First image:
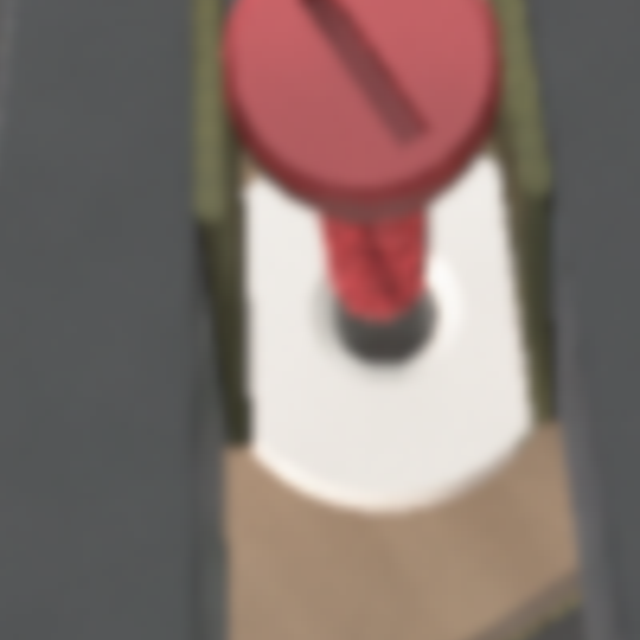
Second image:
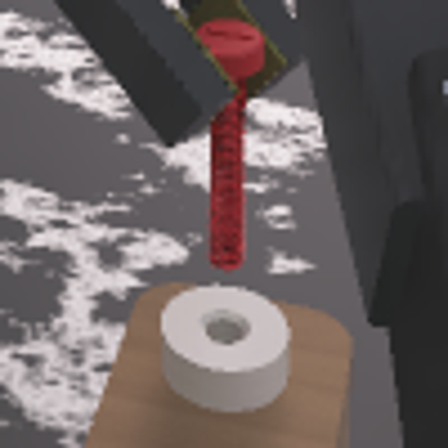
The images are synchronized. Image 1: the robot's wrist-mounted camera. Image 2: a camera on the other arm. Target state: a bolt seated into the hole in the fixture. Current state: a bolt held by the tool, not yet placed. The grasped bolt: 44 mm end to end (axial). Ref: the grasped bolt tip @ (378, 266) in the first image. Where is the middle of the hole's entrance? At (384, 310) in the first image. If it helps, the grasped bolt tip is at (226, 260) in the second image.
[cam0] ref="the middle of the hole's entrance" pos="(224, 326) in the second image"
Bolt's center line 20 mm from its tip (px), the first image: (372, 187)
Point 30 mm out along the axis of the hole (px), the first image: (376, 205)
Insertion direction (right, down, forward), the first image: [0.06, 0.19, 0.98]
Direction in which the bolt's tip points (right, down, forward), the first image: [0.06, 0.19, 0.98]
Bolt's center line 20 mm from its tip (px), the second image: (227, 159)
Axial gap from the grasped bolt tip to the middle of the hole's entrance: 13.6 mm
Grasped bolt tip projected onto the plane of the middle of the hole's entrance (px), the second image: (225, 326)
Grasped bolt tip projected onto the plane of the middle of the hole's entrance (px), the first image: (382, 309)
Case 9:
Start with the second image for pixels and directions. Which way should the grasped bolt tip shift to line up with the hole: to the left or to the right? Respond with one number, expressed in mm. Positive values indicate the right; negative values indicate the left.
-0.2
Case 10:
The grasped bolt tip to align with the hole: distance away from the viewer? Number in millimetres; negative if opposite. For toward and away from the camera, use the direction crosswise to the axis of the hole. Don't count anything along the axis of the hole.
0.0
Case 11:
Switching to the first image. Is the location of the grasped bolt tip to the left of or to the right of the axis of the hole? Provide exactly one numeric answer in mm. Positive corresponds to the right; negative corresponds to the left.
-0.1
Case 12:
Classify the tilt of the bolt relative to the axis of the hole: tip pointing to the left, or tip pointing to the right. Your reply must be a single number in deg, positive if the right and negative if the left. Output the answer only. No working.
0
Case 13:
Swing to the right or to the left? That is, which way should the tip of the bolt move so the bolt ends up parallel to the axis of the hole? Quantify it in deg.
0 deg
